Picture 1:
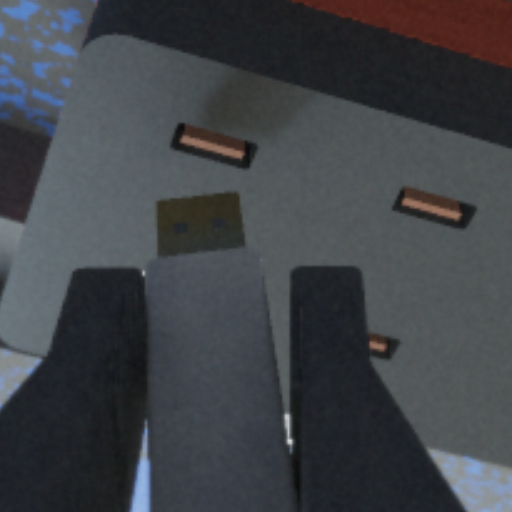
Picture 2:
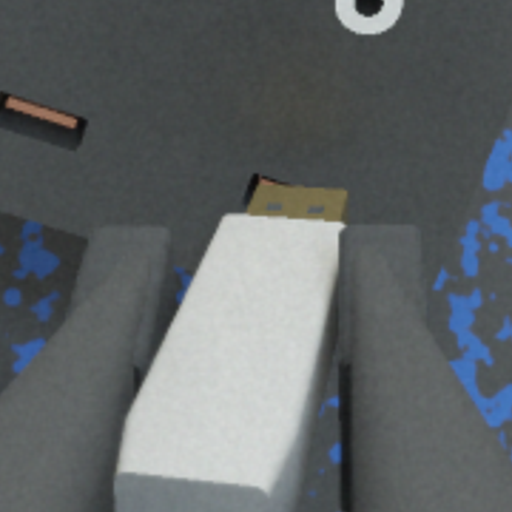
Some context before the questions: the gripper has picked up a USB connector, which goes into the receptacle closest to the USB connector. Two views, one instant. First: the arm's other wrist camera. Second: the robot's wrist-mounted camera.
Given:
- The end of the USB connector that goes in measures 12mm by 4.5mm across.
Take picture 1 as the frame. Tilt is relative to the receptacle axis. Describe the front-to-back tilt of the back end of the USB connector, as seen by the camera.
Leaning away from the camera

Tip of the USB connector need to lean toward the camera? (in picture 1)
No

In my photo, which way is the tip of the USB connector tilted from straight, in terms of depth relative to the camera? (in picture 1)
Toward the camera

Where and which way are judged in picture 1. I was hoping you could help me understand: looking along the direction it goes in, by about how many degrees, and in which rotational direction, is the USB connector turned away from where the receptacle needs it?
20° counterclockwise

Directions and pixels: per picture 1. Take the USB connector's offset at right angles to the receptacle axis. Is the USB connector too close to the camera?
No.

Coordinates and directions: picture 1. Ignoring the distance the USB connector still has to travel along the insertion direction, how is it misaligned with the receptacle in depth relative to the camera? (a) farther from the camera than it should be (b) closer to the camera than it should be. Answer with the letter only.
a

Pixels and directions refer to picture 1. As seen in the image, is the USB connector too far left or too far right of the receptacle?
Too far left

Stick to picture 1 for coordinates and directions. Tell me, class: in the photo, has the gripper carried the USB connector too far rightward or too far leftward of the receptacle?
It has carried it too far leftward.

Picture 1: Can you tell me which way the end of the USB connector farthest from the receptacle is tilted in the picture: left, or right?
Right

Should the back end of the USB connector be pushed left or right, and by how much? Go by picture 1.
Left, 9°
